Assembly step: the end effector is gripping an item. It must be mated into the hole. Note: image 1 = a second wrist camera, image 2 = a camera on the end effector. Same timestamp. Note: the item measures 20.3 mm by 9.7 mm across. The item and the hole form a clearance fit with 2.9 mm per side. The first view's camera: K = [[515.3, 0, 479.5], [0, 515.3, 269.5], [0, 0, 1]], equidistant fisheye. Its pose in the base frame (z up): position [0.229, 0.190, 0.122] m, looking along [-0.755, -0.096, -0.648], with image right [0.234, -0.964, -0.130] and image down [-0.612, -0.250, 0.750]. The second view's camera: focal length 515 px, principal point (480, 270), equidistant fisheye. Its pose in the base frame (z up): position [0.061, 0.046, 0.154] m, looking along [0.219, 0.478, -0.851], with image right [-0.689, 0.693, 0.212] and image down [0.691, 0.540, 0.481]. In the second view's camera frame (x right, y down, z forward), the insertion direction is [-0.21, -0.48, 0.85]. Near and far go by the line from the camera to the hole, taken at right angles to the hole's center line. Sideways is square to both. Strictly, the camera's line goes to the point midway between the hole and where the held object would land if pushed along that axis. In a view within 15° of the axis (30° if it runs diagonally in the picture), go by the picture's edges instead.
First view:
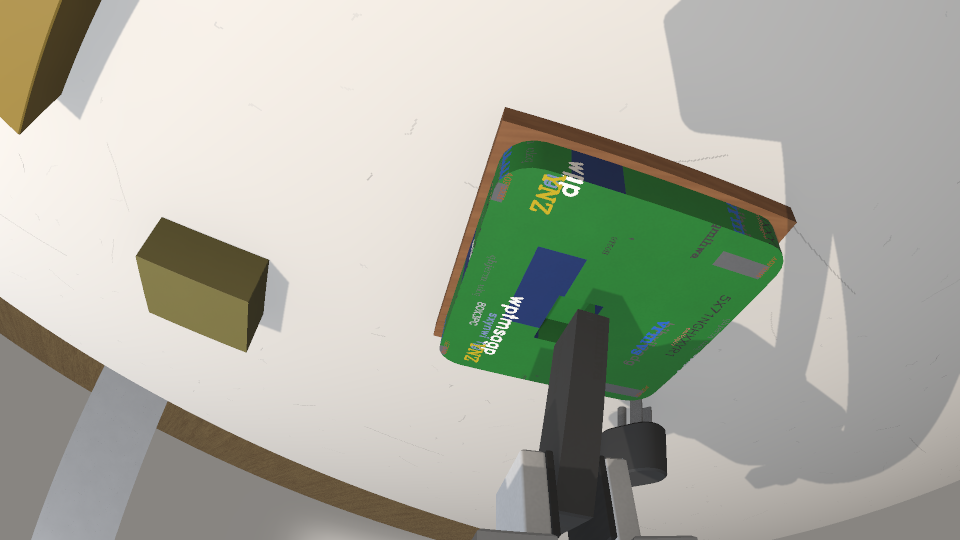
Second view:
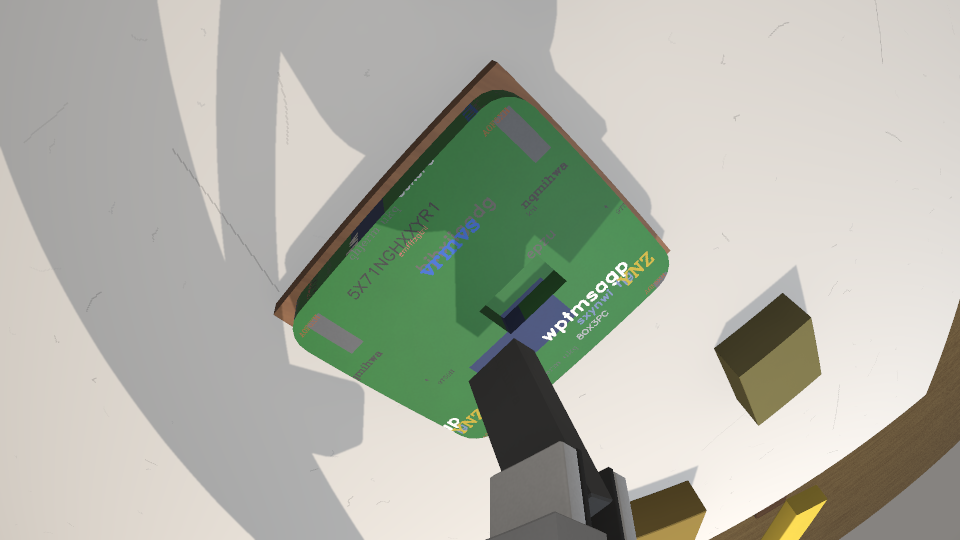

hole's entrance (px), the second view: (523, 296)
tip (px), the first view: (580, 331)
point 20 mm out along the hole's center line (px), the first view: (565, 373)
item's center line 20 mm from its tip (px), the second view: (521, 410)
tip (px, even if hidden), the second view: (500, 364)

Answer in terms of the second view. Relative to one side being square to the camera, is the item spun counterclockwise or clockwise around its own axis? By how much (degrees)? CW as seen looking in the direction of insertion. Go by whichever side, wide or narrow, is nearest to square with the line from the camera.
27° counterclockwise
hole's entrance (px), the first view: (567, 323)
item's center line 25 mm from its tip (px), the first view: (573, 405)
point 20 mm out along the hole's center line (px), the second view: (542, 331)
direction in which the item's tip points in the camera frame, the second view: [-0.26, -0.52, 0.82]

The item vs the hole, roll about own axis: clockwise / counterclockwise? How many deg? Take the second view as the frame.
1° counterclockwise

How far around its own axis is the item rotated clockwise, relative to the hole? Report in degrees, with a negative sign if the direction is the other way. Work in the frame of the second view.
-1
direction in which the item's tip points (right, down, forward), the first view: [0.19, -0.73, 0.66]

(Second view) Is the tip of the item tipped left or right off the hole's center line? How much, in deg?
1° left
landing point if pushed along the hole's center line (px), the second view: (489, 336)

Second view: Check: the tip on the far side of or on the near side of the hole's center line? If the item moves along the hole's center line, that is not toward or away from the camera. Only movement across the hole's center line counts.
far side

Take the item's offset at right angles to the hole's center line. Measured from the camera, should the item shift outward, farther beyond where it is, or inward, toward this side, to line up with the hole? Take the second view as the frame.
Inward
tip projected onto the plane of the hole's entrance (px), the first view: (581, 290)

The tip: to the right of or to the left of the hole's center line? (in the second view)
left

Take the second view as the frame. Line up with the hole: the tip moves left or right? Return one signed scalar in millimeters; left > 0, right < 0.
-16

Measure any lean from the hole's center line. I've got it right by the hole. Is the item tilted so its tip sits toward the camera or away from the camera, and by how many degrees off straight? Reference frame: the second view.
Tip toward the camera, 4°
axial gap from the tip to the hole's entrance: 15 mm

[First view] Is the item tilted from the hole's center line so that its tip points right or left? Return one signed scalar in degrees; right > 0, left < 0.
4

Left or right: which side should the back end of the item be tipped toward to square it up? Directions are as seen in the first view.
Right
